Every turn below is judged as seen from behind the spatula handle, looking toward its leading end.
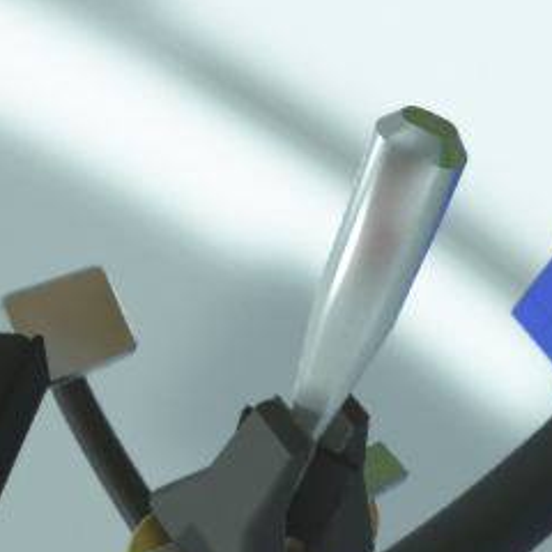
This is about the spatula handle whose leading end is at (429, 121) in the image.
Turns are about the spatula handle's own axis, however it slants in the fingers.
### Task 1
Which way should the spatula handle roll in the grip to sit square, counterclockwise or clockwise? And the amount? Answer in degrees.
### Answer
26.9° counterclockwise
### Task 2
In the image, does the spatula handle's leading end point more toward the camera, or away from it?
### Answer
toward
